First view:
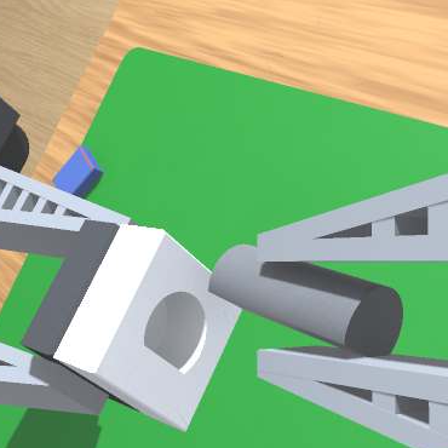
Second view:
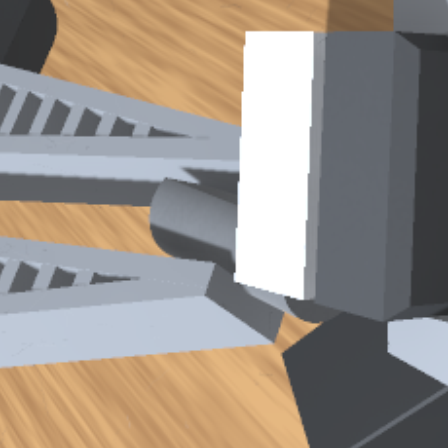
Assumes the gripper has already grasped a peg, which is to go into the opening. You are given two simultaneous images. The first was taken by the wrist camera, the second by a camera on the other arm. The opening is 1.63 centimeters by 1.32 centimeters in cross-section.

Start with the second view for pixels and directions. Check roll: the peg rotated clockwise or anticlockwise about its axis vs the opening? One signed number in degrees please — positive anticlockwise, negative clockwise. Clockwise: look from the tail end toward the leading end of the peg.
9.5
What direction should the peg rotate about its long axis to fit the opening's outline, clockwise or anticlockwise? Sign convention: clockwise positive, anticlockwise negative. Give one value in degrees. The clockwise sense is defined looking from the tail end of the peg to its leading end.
9.5
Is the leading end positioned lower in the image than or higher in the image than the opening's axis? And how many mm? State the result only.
13.5 mm lower
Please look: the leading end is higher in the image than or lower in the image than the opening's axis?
Lower
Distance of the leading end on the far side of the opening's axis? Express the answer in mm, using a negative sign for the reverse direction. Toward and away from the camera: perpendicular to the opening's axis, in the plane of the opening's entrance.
6.4
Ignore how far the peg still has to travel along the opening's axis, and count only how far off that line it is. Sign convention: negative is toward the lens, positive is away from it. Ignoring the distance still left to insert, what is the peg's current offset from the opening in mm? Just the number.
6.4
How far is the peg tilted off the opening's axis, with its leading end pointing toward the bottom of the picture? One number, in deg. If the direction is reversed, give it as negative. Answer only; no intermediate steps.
7.5
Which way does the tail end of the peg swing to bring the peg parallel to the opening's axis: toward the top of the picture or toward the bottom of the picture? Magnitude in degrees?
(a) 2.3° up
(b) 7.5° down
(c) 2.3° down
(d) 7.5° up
b
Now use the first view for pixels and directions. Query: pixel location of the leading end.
(236, 281)
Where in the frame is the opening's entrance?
(176, 335)
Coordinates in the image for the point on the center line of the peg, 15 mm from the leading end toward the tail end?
(303, 305)
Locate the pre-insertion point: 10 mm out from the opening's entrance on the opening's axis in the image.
(218, 347)
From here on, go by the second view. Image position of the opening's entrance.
(327, 156)
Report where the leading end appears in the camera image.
(325, 268)
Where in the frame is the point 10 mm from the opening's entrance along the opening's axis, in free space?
(271, 149)
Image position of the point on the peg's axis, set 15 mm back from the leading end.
(247, 235)
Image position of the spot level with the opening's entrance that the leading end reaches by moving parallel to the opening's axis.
(348, 273)
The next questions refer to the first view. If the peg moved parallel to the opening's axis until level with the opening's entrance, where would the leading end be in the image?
(220, 278)
